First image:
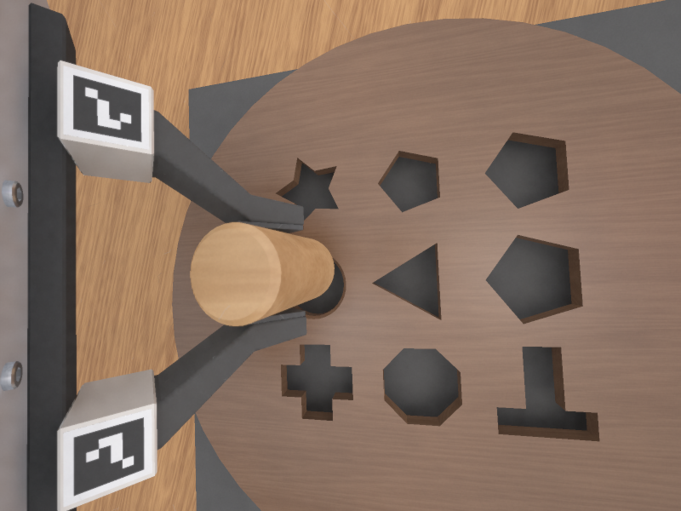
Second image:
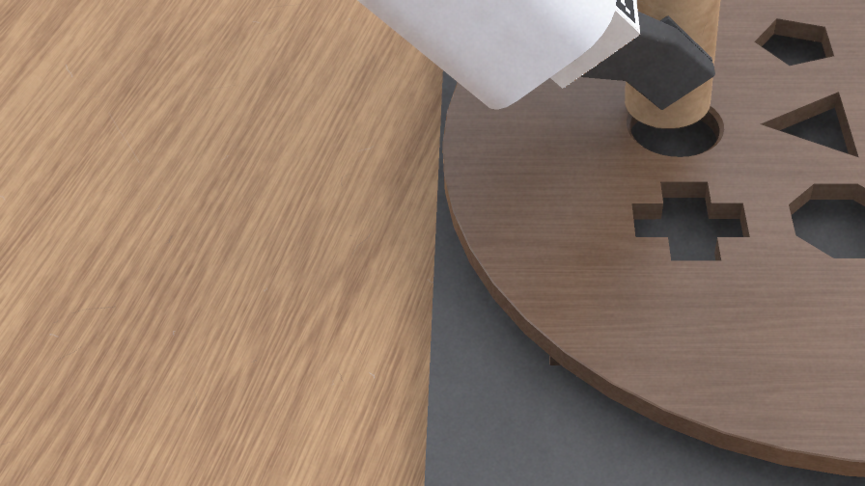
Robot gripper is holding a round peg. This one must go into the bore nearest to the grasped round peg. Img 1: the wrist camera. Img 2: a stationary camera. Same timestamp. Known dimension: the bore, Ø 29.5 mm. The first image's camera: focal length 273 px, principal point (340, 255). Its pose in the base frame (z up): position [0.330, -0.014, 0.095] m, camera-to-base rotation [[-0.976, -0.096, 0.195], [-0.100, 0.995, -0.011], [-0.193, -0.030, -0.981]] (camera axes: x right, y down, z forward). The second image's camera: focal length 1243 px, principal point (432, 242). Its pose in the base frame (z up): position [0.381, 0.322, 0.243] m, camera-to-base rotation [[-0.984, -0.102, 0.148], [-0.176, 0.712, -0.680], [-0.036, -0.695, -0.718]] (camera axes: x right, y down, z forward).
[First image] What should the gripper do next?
Swing the round peg's back end 2.9° closer to the camera, pivoting on its leading end. Move the round peg 7.8 mm down in the image and 1.2 mm closer to the camera. Then slide it straight in.
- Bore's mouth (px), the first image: (312, 284)
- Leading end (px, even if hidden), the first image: (306, 268)
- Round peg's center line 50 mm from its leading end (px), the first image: (243, 273)
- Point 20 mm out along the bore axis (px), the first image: (297, 288)
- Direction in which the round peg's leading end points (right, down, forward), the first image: [0.24, 0.02, 0.97]
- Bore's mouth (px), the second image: (675, 124)
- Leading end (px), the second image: (667, 105)
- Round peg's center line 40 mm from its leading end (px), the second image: (673, 6)
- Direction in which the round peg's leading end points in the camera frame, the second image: [0.09, 0.69, 0.72]
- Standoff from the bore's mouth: 2.1 mm
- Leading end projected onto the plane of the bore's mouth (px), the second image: (666, 109)
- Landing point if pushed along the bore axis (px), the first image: (307, 268)
